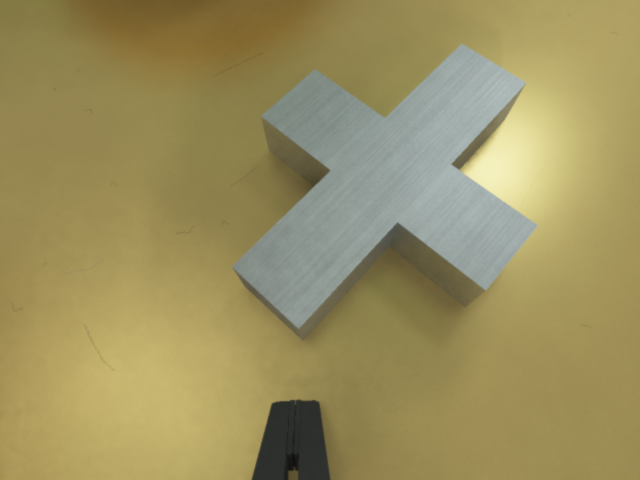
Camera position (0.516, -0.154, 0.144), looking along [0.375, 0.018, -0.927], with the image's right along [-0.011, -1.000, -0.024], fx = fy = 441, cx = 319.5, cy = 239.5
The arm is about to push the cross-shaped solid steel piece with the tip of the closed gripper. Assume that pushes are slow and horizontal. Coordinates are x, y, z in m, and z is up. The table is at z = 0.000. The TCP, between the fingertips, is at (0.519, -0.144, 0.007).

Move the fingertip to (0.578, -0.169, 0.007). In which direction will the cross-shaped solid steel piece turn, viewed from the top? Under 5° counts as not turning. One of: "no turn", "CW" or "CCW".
CW

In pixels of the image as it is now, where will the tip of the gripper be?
(371, 220)
